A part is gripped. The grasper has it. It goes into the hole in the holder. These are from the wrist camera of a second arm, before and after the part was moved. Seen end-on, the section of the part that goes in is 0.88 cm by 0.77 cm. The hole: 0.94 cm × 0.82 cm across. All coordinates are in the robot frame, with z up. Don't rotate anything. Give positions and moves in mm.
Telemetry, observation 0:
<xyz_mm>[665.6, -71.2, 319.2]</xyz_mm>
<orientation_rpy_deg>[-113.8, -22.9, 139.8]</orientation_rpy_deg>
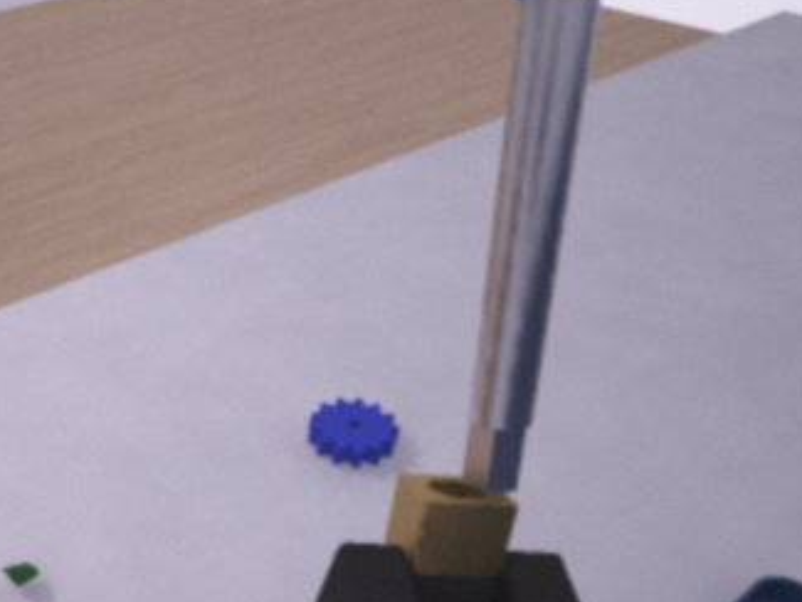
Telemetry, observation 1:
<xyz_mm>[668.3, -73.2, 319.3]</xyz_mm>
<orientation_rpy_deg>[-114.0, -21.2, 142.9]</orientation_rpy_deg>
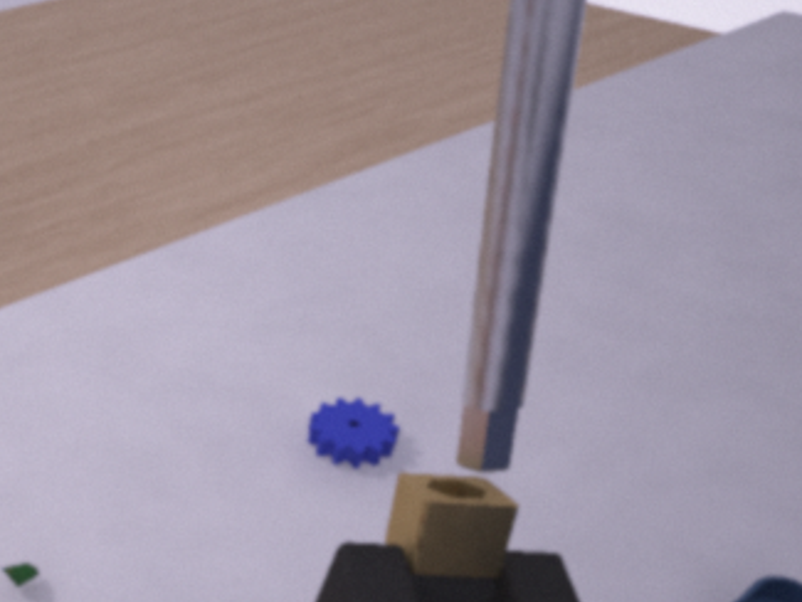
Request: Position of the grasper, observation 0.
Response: [665.6, -71.2, 319.2]
